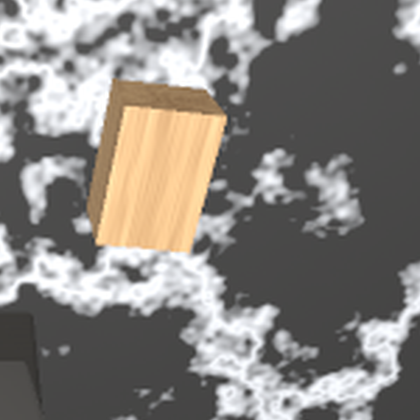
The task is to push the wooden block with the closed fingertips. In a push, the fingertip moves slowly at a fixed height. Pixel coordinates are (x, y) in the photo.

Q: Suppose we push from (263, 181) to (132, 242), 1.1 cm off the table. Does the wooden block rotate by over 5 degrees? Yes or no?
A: Yes
